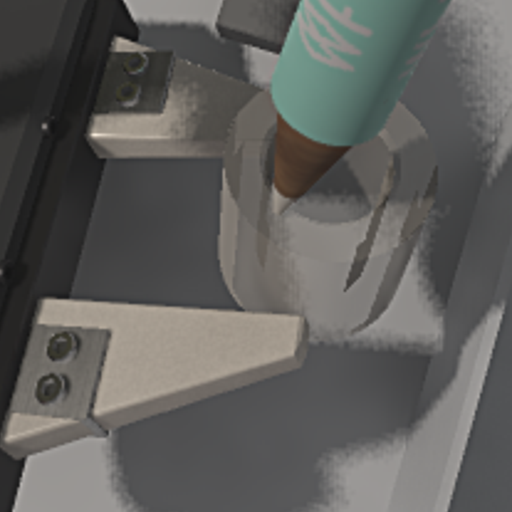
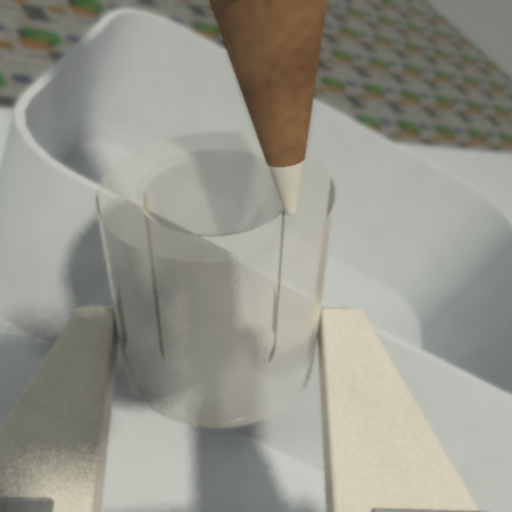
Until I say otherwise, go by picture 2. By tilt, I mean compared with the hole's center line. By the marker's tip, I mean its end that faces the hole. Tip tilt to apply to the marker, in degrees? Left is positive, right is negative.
+8°
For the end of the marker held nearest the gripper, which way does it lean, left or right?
left
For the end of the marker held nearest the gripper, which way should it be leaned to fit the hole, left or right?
right
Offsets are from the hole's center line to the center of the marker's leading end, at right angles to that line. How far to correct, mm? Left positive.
11.6 mm
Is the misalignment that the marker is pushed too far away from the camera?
No
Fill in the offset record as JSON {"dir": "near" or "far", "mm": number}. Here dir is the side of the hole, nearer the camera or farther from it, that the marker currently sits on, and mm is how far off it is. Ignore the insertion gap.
{"dir": "near", "mm": 7.6}
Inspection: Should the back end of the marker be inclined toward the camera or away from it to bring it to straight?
The back end should be inclined 9° toward the camera.
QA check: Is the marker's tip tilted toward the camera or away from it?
The tip is tilted 9° toward the camera.
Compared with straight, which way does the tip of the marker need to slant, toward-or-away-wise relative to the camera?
Away from the camera
